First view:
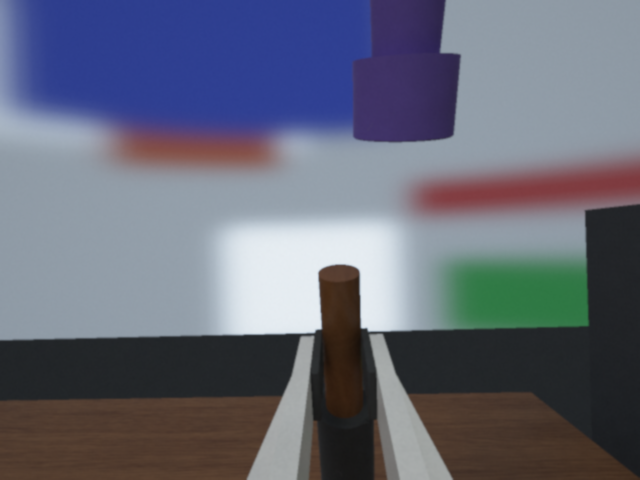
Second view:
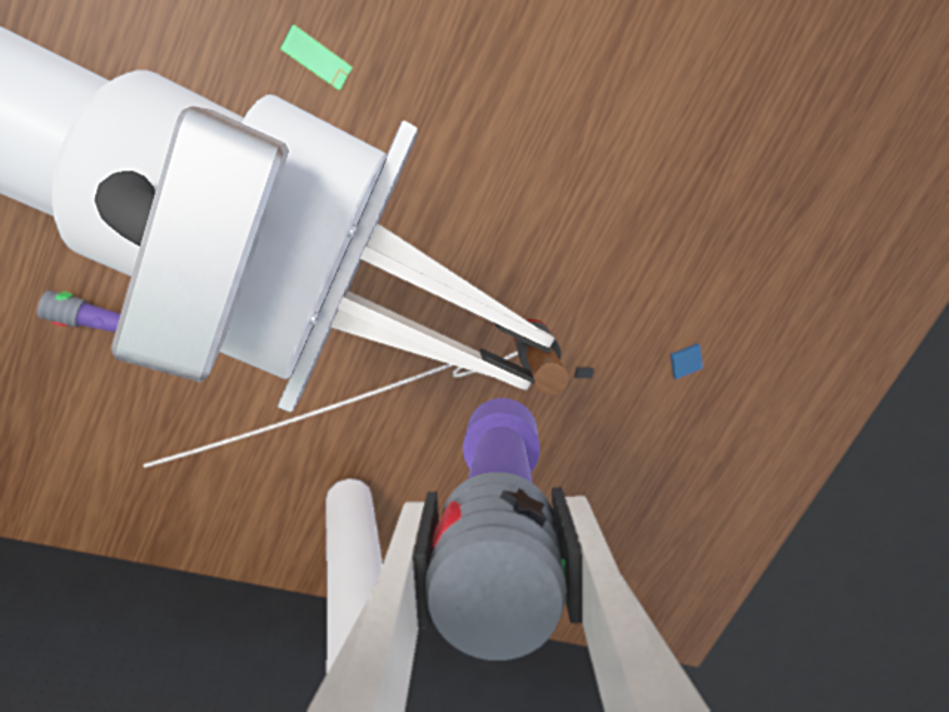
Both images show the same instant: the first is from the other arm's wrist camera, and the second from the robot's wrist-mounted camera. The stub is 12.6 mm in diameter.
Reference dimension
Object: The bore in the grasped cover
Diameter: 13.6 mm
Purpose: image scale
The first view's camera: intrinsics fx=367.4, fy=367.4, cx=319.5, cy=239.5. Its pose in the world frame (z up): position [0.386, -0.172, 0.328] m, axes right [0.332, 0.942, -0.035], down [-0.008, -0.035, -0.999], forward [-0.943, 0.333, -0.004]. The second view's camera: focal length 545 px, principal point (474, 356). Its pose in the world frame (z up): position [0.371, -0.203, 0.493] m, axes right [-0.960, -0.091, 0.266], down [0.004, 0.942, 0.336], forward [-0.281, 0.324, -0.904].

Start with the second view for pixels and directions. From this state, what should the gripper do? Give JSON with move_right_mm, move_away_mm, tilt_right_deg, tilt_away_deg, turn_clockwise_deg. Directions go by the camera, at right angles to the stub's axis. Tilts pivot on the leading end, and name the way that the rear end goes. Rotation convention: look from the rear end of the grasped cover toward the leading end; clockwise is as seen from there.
{"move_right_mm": 20.7, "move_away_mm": -2.3, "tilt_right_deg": 2, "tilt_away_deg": 0, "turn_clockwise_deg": 0}

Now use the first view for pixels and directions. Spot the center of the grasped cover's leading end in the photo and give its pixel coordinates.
(402, 136)

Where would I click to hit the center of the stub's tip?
(338, 272)

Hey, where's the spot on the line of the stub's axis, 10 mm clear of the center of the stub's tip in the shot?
(337, 240)

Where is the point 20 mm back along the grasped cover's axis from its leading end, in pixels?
(406, 34)

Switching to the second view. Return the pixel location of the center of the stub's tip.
(551, 379)

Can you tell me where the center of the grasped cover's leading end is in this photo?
(502, 431)

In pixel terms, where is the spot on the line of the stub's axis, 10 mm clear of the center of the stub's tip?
(554, 385)

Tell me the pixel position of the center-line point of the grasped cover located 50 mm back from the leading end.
(498, 505)

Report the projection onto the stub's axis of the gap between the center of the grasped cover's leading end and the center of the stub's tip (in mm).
39 mm

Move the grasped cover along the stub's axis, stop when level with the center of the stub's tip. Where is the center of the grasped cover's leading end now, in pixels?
(499, 397)

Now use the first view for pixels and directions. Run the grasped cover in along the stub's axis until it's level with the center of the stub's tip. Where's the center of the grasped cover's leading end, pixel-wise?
(399, 293)

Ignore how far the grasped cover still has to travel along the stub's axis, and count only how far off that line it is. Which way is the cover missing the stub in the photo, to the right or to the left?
It's missing it to the right.

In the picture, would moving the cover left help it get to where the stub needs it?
Yes
